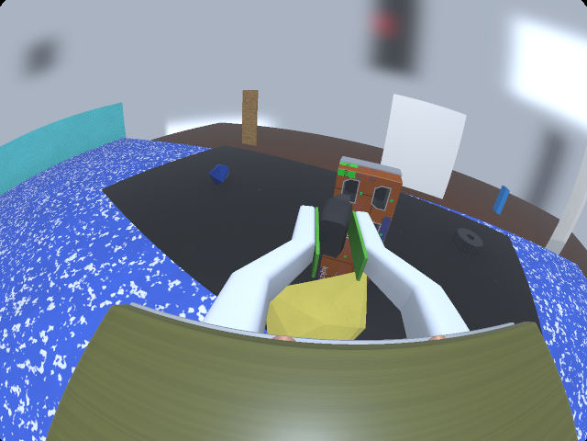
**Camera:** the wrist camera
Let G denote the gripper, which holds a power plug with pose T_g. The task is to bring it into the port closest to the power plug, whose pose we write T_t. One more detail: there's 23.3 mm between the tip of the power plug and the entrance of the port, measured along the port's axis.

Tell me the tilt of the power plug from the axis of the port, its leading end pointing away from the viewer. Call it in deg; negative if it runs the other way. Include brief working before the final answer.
If it were straight, the power plug would be seen about 27° from end-on
It's seen about 27° from end-on
Its rear end leans 27 - 27 = 0°
Final answer: 0
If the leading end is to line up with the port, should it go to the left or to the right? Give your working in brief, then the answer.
Leading end at [340, 205], port at [349, 190]
Gap along the axis ≈ 23.3 mm
Pushed straight in, it lands at [345, 190]
Its miss has a component of 3.8 px to the left
Scale that way ≈ 1.54 px/mm
Offset = 3.8 / 1.54 = 2.5 mm
Final answer: Right
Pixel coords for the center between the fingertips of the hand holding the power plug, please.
[333, 220]
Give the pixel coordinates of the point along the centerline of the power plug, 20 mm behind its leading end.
[334, 223]
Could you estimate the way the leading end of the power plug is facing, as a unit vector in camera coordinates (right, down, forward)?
[0.32, -0.50, 0.81]
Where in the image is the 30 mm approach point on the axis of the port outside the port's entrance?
[343, 211]
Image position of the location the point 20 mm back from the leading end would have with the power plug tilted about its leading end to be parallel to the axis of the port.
[334, 223]
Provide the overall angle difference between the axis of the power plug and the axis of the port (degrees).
1°
